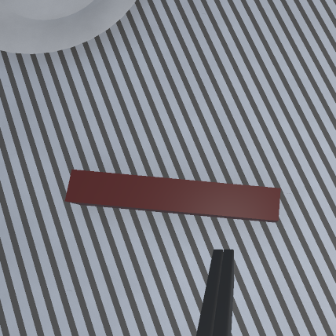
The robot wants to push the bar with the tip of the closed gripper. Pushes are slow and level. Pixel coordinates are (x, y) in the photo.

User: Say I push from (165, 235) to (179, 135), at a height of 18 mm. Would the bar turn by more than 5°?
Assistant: Yes
